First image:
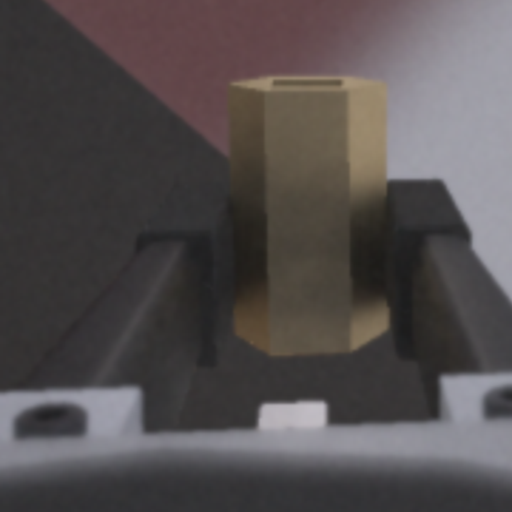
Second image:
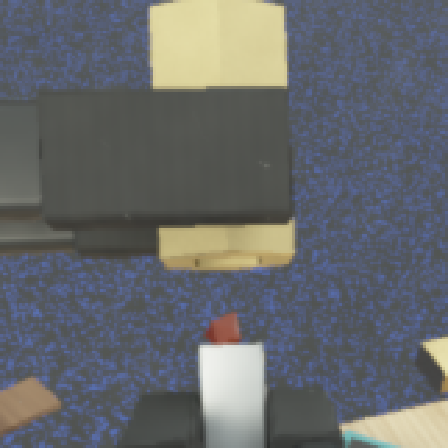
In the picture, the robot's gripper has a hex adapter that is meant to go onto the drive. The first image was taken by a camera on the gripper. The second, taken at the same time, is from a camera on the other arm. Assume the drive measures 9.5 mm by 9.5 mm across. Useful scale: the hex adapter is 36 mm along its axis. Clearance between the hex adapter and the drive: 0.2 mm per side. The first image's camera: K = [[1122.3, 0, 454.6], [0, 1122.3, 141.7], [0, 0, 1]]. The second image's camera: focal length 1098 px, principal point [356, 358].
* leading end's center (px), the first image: [311, 332]
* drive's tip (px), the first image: [292, 415]
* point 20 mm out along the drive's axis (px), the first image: [289, 282]
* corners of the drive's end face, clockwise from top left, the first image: [261, 404], [325, 402], [325, 427], [257, 430]
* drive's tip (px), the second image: [230, 346]
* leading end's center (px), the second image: [227, 262]
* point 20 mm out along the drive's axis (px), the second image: [225, 214]
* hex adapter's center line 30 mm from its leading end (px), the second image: [219, 61]
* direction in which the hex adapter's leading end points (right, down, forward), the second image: [0.05, 1.00, -0.03]
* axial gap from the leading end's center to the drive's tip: 12.4 mm
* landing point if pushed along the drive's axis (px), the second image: [231, 345]
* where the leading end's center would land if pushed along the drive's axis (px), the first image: [313, 414]
